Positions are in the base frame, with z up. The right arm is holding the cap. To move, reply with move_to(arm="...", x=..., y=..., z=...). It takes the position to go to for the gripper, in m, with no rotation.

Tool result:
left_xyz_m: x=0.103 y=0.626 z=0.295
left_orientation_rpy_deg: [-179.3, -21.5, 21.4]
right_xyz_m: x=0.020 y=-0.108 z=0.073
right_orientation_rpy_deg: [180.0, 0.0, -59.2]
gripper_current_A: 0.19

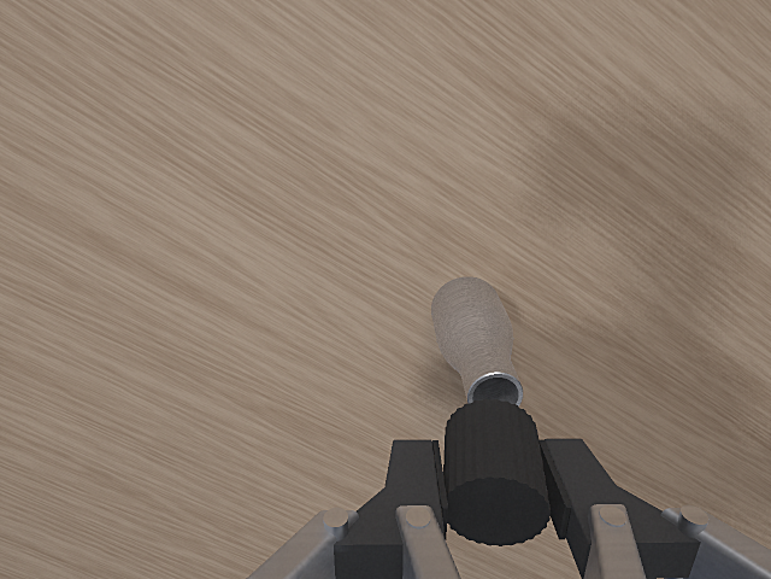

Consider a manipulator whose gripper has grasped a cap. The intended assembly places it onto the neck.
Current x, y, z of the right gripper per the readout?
x=0.020 y=-0.108 z=0.073

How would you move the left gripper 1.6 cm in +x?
move_to(arm="left", x=0.119, y=0.626, z=0.295)

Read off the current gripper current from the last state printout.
0.19 A

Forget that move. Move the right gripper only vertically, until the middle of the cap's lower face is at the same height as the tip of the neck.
move_to(arm="right", x=0.020, y=-0.108, z=0.058)
